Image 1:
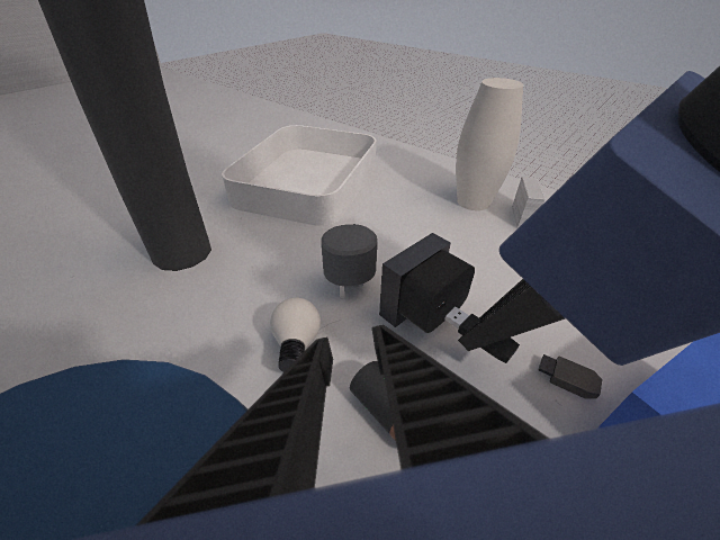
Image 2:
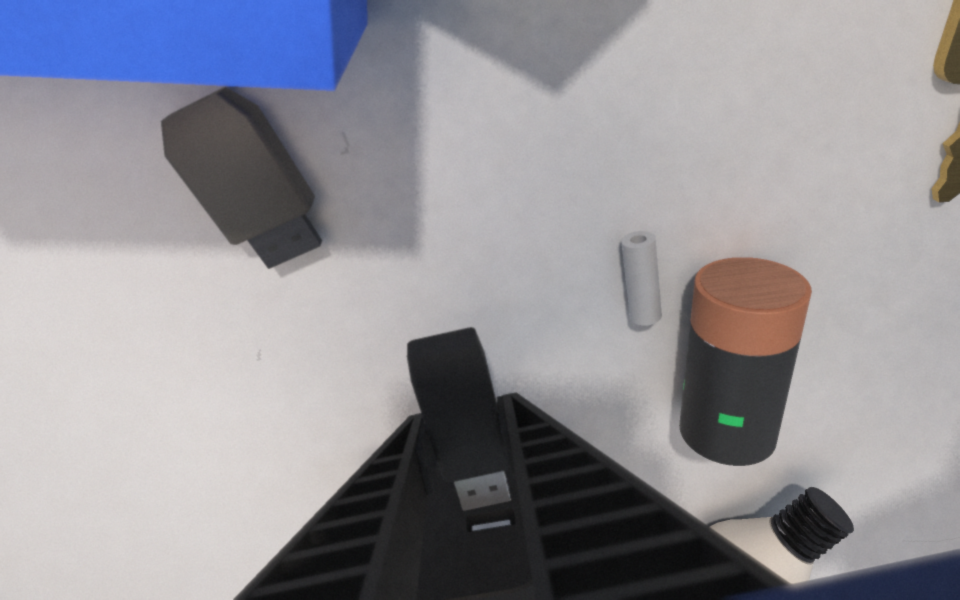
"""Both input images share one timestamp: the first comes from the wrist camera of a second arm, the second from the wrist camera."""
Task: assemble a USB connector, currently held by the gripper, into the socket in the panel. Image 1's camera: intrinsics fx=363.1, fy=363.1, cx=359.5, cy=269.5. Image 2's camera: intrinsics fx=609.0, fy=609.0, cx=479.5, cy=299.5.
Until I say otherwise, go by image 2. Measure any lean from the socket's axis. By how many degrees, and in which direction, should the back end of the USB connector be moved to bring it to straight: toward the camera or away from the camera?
2°, toward the camera

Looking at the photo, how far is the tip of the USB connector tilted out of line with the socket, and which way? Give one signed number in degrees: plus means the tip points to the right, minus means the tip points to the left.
3°

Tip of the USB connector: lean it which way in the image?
Left

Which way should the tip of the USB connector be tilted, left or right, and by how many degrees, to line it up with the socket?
Left, 3 degrees
